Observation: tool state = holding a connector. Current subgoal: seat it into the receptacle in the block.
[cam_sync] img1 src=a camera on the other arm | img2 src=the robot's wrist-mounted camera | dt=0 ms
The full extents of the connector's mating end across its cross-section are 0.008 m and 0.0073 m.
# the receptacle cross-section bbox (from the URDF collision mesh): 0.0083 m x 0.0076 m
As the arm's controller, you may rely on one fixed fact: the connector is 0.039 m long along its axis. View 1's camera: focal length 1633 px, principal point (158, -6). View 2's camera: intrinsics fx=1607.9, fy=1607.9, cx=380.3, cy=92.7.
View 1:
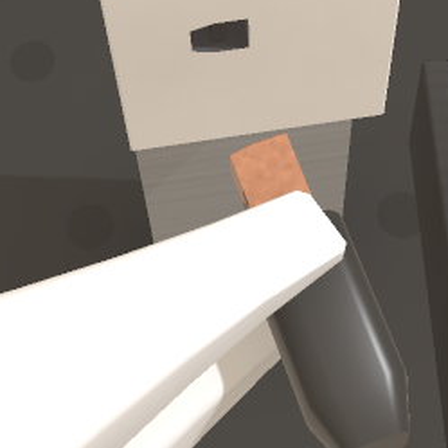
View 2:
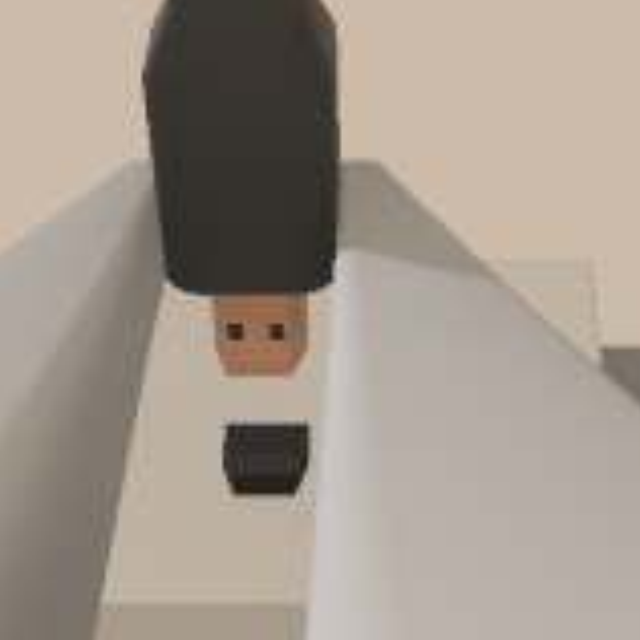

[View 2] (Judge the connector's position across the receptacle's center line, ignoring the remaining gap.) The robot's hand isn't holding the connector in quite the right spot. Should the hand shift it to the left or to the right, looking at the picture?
It should shift it to the left.

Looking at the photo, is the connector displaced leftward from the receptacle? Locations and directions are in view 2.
No

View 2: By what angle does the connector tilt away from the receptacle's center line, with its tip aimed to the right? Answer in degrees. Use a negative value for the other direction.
-1

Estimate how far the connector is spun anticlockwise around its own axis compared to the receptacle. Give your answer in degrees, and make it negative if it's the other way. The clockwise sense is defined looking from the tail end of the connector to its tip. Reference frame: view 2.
0

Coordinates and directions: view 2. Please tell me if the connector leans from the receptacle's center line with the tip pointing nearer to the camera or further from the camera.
nearer

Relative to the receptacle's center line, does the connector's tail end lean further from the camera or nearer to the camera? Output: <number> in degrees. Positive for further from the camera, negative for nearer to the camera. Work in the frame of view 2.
11

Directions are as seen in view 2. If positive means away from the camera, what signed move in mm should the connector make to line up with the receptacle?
-2.2 mm

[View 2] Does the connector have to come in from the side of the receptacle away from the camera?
Yes
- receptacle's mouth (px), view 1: (219, 37)
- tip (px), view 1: (257, 153)
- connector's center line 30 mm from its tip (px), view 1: (347, 379)
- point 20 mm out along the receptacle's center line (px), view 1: (243, 181)
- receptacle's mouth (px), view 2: (265, 459)
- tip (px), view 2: (261, 346)
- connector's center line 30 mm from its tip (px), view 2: (243, 78)
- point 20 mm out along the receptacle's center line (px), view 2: (253, 347)
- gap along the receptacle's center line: 16.5 mm
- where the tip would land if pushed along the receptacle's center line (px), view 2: (271, 438)
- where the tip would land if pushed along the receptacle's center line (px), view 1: (237, 36)

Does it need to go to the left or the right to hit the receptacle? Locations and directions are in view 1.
left
